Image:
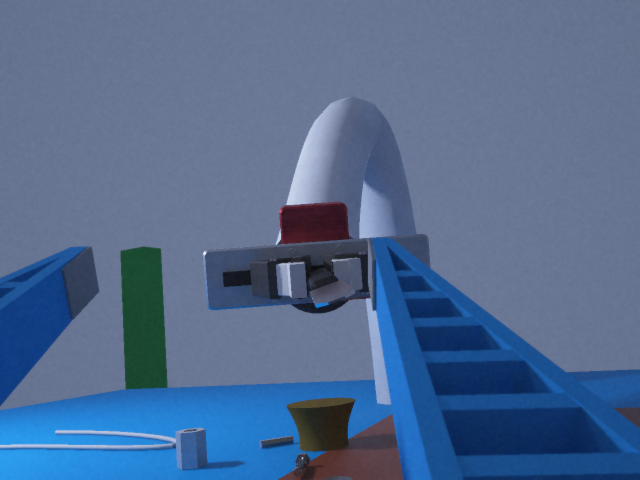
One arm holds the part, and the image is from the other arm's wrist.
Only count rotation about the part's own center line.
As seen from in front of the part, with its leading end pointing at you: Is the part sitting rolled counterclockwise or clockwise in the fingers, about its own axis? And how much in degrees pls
16° counterclockwise

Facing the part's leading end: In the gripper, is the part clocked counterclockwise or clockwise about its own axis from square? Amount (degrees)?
16° counterclockwise

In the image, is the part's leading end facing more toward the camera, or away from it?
toward

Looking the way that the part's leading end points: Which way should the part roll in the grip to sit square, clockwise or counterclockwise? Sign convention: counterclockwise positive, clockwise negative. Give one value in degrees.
16
